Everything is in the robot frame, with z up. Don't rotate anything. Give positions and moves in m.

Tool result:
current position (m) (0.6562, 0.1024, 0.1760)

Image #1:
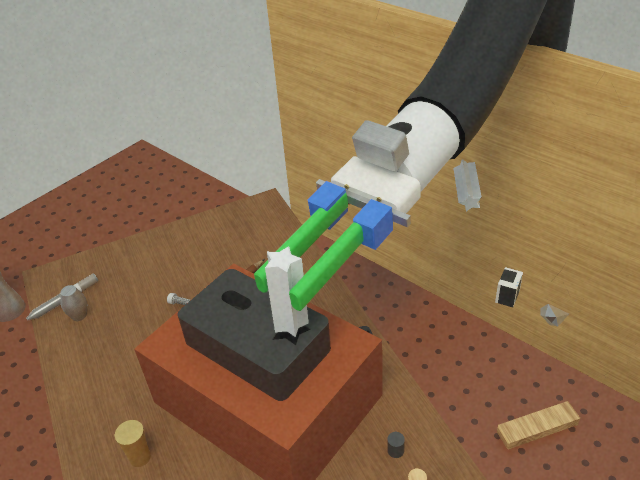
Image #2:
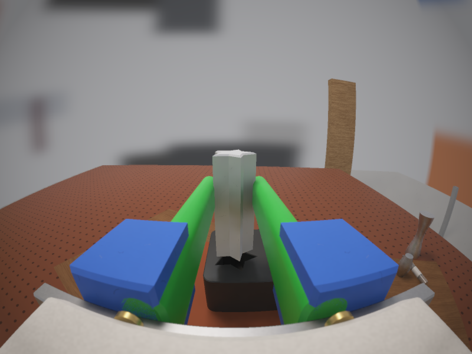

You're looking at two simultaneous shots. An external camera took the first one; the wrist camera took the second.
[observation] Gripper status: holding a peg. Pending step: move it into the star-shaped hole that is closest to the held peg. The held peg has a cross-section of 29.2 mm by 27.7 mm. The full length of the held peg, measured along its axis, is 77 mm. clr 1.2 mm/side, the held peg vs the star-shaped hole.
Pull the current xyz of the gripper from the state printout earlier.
(0.6562, 0.1024, 0.1760)
